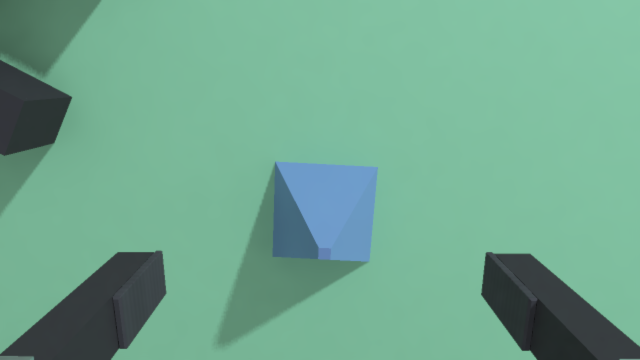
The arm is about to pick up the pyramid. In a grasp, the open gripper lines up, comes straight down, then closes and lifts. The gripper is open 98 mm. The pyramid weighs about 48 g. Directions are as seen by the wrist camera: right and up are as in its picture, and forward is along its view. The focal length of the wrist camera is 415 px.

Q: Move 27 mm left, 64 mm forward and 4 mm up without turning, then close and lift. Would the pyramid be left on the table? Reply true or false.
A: false

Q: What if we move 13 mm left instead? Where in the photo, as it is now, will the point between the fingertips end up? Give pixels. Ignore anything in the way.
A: (282, 272)

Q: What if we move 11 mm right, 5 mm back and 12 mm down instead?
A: (360, 317)

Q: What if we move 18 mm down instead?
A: (323, 332)

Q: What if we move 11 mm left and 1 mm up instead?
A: (288, 270)

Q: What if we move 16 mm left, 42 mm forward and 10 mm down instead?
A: (284, 273)

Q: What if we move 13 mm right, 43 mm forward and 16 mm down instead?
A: (355, 287)

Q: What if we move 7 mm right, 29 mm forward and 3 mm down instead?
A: (342, 263)
